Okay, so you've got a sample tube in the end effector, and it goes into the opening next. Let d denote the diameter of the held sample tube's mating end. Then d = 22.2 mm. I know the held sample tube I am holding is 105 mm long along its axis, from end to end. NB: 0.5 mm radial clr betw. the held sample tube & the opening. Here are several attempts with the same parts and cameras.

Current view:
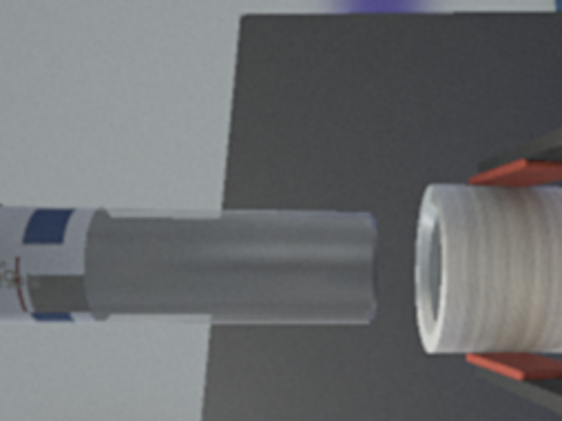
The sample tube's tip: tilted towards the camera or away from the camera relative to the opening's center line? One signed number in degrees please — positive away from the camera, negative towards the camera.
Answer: 0
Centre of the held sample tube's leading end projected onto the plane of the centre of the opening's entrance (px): [429, 268]

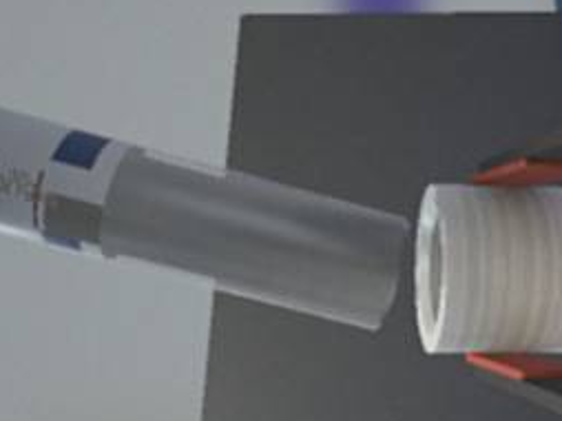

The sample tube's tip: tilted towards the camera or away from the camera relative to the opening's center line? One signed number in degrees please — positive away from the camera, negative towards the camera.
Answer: -1
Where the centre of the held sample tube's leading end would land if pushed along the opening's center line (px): [434, 275]
